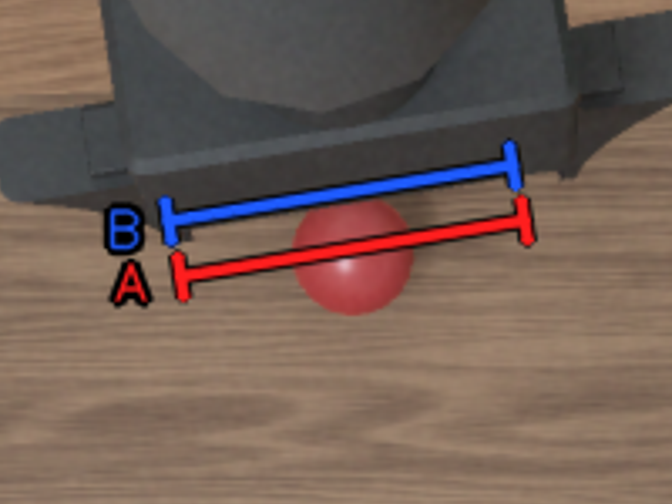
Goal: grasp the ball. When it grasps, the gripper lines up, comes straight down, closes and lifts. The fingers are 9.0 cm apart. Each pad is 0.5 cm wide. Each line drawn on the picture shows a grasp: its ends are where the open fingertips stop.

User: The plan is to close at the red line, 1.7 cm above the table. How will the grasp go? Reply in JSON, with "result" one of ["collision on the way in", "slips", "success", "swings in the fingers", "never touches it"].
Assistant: {"result": "success"}
